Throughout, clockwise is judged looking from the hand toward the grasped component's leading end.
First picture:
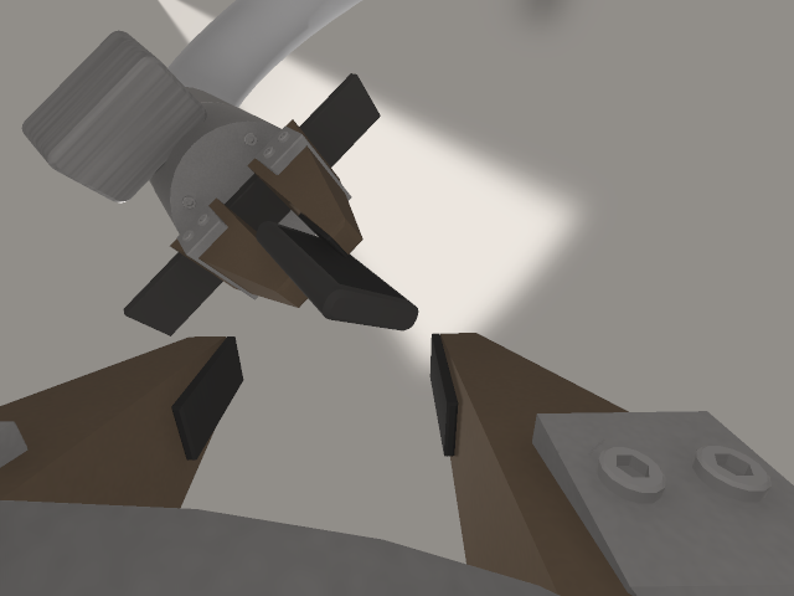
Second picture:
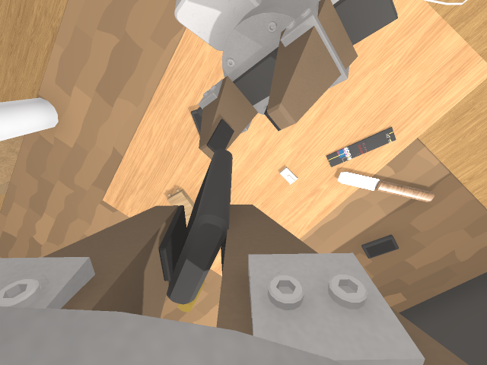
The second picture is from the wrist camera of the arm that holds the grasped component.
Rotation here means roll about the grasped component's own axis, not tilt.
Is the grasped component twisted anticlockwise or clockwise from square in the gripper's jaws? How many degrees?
24° clockwise

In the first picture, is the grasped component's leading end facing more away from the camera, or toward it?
toward

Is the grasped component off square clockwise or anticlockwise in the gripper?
clockwise
